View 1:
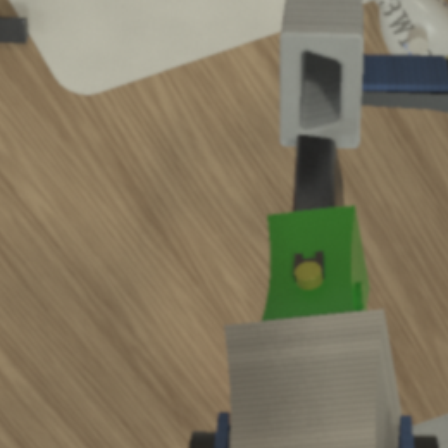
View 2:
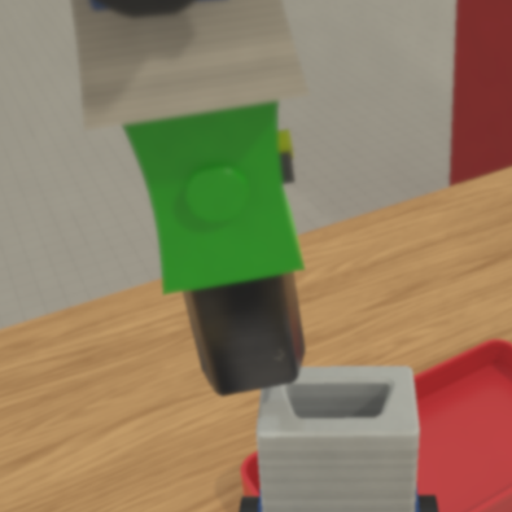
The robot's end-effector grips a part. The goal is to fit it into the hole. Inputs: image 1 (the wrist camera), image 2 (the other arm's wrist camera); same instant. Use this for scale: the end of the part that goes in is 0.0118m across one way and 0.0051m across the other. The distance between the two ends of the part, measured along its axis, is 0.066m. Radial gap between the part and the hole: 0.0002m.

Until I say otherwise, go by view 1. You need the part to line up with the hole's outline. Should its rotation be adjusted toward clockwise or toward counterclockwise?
It should be adjusted toward clockwise.
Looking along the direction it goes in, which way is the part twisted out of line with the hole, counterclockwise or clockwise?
It's twisted 9° counterclockwise out of line.
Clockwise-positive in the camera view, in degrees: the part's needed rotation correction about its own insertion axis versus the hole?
9°
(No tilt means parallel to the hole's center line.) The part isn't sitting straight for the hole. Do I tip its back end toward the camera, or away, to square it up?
Toward
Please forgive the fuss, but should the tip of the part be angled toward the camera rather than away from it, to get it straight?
No
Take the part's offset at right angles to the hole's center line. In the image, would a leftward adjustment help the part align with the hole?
Yes
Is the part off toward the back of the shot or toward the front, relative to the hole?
Toward the back
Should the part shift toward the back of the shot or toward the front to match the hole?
Toward the front
